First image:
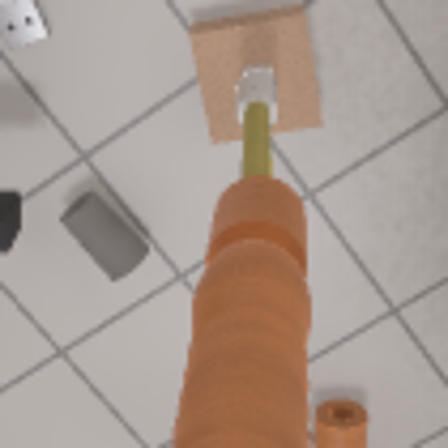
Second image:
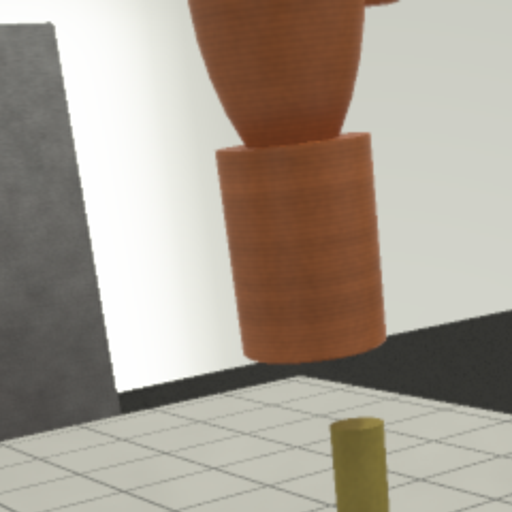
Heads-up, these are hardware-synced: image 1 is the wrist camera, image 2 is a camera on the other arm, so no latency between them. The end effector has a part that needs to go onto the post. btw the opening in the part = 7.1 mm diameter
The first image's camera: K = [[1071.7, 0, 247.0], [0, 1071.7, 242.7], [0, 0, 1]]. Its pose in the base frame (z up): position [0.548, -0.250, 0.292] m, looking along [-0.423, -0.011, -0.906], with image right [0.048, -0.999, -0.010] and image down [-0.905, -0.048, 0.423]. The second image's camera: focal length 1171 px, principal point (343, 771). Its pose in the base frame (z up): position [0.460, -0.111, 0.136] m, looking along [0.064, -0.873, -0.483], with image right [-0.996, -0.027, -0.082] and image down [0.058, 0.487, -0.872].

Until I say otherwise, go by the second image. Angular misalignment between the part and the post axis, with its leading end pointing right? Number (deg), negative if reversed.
+1

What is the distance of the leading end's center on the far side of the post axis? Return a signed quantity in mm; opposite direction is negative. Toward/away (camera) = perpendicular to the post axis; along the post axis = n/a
+0.6

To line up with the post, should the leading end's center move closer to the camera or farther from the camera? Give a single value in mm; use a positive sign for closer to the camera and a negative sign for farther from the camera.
+0.6

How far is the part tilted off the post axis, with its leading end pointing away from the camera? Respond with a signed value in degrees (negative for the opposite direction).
+2

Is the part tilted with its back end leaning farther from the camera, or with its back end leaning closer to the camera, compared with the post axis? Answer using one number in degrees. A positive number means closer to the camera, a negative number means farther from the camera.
+2
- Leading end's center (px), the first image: (260, 218)
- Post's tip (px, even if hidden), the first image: (256, 219)
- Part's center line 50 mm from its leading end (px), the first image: (248, 356)
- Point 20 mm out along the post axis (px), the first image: (256, 265)
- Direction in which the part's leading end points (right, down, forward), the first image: [0.04, -0.40, 0.91]
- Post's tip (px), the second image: (356, 423)
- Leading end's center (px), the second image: (314, 347)
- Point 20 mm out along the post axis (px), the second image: (343, 242)
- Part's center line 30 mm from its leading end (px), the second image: (282, 46)
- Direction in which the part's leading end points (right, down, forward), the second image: [0.10, 0.85, 0.51]
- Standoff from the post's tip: 9.0 mm
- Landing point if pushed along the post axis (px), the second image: (322, 425)
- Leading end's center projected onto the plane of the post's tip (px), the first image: (259, 199)

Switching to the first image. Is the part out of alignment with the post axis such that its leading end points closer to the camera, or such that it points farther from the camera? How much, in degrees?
Farther, 1°

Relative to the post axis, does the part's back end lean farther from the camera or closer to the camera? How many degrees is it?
Closer, 1°

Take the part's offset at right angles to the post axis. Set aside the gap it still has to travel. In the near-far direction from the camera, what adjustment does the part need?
Move it farther from the camera.
